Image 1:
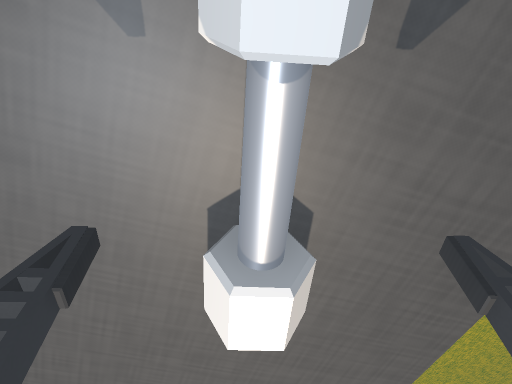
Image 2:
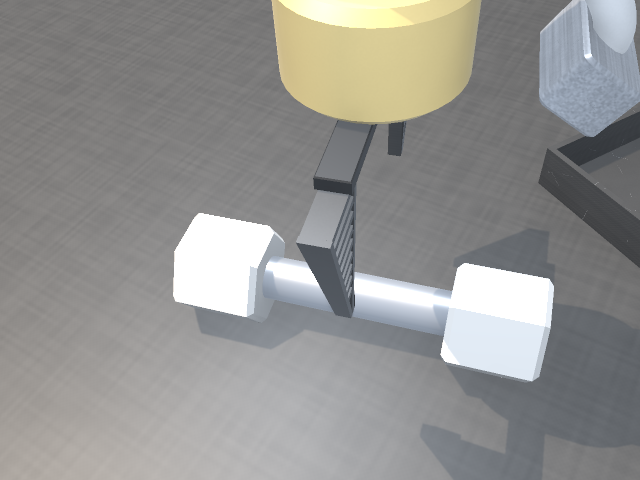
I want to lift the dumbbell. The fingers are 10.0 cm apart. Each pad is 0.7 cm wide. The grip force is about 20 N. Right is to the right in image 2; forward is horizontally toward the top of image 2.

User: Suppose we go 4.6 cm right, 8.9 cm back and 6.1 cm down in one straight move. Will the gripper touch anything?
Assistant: Yes
